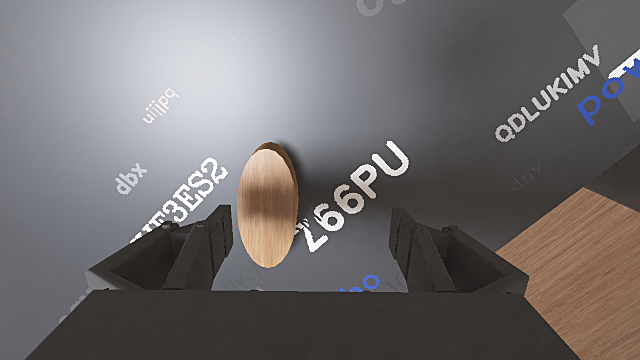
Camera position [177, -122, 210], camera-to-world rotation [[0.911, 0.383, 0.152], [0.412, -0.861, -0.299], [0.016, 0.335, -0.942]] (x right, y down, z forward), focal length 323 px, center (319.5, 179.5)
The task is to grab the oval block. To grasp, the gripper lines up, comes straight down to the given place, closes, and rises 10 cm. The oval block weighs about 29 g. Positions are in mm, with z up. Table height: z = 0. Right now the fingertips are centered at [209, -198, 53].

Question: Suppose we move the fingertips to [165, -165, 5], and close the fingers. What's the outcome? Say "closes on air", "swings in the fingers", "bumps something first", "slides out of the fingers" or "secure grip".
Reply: closes on air

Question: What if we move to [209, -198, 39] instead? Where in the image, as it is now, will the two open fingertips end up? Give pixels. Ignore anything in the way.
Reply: [237, 213] and [385, 215]

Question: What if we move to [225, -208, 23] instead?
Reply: [261, 225] and [393, 227]

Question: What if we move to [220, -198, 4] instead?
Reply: [265, 197] and [389, 199]

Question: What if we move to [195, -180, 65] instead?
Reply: [209, 196] and [387, 199]

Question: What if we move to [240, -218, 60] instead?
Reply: [270, 281] and [425, 283]

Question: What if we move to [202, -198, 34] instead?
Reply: [229, 206] and [373, 209]
